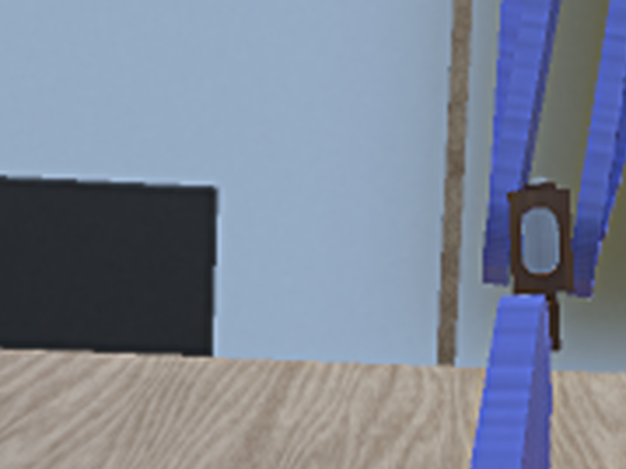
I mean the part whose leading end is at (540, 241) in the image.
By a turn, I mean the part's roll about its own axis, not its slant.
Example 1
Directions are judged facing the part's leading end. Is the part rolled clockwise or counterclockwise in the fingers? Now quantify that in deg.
counterclockwise, 11°
